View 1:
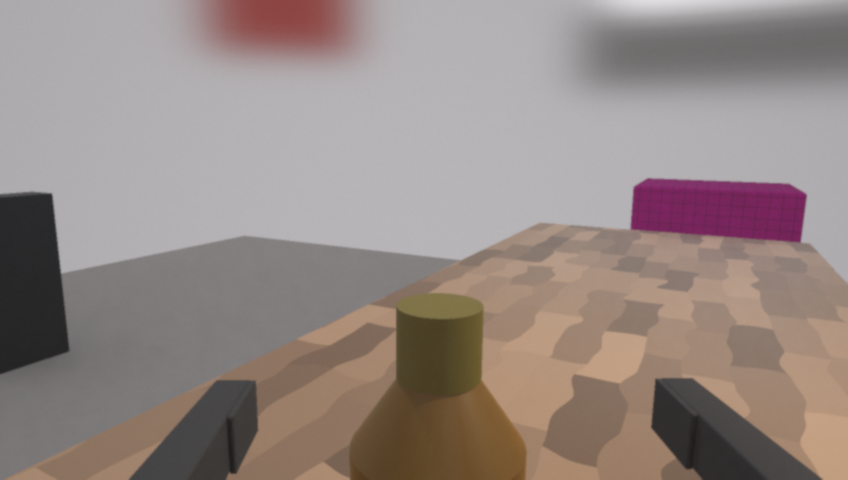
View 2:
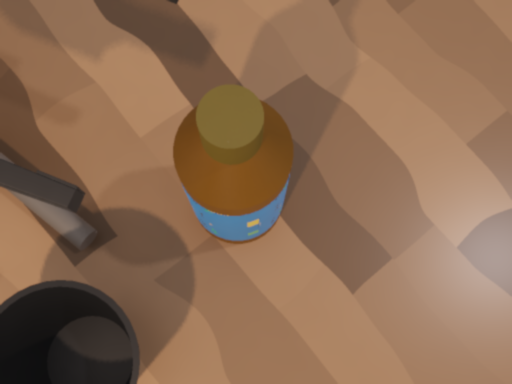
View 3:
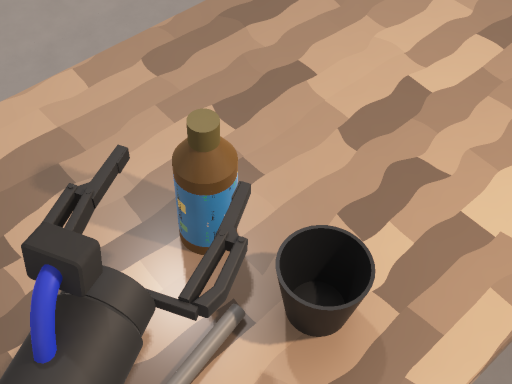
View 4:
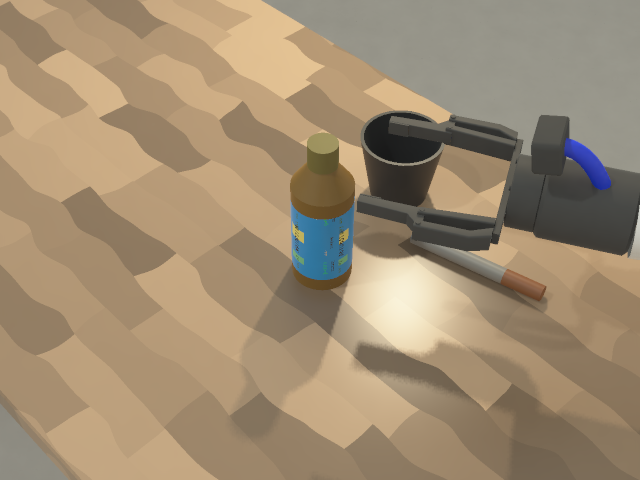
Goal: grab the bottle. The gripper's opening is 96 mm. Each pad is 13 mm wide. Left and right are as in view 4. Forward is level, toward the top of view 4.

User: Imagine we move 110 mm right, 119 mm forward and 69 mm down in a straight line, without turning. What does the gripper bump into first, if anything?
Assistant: Nothing
